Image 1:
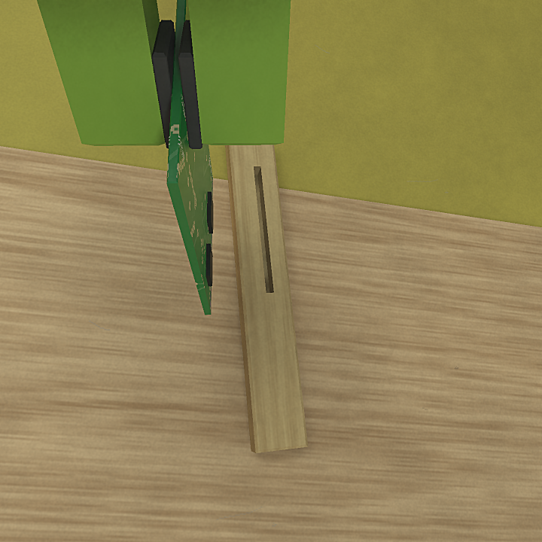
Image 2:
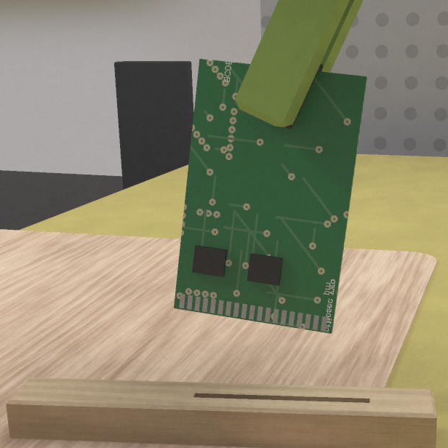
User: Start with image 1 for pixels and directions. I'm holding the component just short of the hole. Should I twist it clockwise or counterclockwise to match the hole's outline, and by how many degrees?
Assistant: Counterclockwise, 5 degrees.
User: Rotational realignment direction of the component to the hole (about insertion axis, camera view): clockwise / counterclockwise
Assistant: counterclockwise
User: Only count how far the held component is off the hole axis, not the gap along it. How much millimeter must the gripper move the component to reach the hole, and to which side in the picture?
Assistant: 13.0 mm to the right
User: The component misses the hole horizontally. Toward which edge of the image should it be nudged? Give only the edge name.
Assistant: right
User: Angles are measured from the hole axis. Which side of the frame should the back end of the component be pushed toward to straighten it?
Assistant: Right
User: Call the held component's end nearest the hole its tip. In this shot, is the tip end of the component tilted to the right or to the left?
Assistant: It's tilted to the right.
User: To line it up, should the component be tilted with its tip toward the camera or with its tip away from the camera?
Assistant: Tilt it 4° with its tip away from the camera.
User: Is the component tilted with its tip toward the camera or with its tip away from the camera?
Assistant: It's tilted 4° with its tip toward the camera.
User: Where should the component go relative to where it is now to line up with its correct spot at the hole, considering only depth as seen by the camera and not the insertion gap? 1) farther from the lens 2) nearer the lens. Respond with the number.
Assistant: 1
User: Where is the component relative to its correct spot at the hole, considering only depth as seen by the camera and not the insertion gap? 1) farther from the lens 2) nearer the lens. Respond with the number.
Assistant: 2
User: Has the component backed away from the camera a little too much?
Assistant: No
